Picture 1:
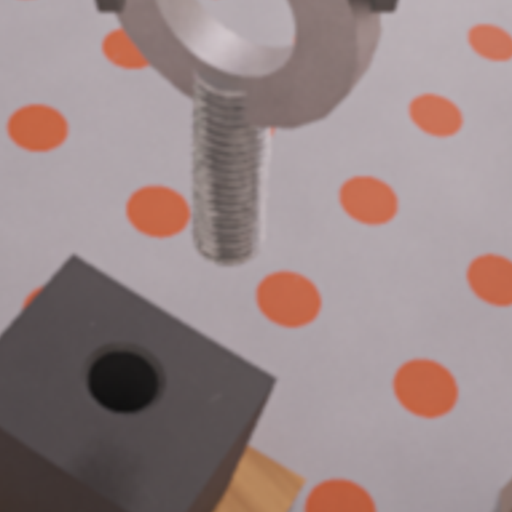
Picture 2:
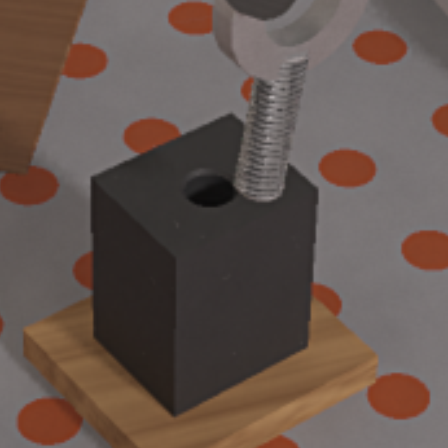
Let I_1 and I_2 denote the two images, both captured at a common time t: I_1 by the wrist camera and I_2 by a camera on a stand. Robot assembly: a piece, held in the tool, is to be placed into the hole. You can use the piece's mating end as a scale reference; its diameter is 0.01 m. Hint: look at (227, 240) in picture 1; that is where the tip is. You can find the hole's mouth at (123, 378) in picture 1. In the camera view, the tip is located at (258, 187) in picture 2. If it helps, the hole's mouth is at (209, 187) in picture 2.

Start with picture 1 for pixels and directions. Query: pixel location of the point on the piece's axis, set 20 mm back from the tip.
(230, 142)
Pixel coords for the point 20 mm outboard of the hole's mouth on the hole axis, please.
(137, 309)
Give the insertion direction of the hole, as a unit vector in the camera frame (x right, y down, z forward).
[-0.18, 0.69, 0.70]
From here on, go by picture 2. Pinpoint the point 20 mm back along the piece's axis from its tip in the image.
(274, 103)
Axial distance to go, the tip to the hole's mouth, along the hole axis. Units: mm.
15.7 mm
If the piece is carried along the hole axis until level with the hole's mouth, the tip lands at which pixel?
(255, 245)
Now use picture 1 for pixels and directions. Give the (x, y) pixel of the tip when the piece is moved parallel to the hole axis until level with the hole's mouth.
(210, 297)
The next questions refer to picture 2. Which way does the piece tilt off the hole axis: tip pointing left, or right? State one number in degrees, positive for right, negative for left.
-7
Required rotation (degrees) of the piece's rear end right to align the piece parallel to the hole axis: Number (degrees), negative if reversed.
-7
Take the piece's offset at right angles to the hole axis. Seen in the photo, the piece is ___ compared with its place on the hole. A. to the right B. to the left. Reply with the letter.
A
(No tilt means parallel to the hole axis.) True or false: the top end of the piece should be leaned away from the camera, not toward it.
False
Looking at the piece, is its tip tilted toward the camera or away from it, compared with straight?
toward
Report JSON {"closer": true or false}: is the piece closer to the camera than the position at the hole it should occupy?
{"closer": true}
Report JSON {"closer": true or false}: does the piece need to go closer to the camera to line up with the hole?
{"closer": false}
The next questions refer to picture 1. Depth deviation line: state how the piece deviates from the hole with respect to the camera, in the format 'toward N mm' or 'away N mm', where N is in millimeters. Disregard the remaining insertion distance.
away 17.2 mm
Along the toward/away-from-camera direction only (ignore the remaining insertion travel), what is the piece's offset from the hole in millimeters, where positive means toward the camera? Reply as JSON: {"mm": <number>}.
{"mm": -17.2}
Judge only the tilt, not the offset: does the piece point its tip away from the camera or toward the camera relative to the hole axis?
Toward
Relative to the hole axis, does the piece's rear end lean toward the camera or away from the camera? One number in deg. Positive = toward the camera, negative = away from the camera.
-3
